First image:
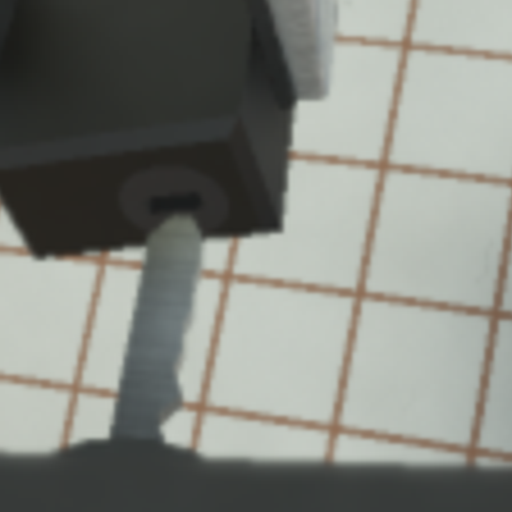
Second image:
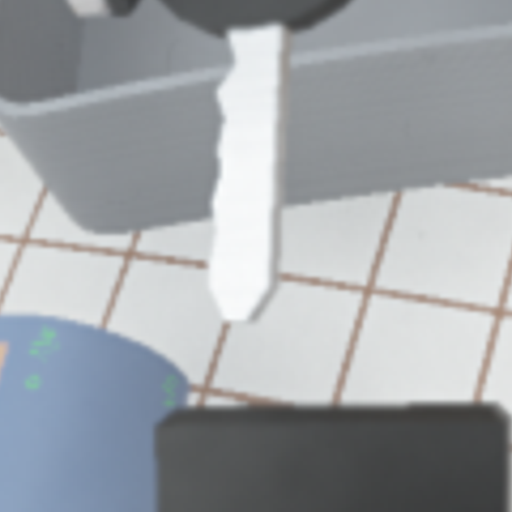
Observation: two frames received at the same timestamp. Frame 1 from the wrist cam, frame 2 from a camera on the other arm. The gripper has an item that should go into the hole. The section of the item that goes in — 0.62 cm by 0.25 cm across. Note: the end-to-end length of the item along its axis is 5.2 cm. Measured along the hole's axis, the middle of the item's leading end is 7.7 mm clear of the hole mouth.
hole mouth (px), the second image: [291, 404]
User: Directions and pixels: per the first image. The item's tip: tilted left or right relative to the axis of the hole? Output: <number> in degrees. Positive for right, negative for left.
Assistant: 2
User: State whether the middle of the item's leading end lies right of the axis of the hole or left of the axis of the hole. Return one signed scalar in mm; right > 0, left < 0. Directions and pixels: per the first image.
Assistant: 1.3
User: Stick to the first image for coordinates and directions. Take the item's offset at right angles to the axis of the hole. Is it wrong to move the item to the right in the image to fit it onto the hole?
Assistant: Yes
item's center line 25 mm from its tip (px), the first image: [145, 430]
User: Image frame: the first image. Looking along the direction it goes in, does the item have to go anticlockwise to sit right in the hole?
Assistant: Yes
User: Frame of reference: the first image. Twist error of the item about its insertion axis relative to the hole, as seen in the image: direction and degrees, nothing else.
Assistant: clockwise 15°
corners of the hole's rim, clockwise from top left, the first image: [142, 198], [198, 191], [205, 207], [149, 214]
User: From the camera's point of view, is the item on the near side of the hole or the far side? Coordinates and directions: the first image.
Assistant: The near side.
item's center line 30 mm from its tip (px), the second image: [258, 2]
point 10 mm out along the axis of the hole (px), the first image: [162, 274]
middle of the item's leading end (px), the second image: [242, 320]
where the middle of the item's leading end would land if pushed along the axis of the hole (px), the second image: [242, 405]
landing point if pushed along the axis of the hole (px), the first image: [191, 169]
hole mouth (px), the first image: [173, 203]
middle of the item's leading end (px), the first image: [183, 224]
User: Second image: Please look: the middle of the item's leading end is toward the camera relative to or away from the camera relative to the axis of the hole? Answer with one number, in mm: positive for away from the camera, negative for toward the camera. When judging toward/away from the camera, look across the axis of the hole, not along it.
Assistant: -4.0
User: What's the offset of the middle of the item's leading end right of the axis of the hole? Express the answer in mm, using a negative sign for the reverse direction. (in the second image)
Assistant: -4.6
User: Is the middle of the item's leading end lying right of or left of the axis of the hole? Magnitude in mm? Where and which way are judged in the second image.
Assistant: left, 4.6 mm
